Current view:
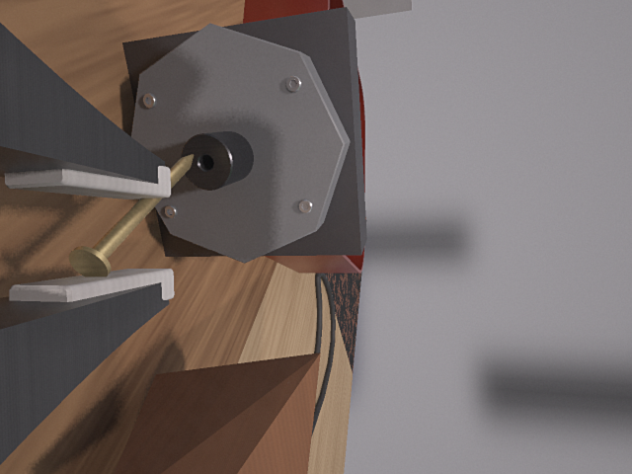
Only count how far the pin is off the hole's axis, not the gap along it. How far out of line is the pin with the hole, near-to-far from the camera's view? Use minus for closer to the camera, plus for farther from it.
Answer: -1 mm
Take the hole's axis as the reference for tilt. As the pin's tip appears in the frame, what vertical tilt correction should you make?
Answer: Tip tilted down
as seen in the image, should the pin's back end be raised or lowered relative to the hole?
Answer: it should be raised.
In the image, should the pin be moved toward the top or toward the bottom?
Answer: Bottom
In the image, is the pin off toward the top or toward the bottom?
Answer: Top
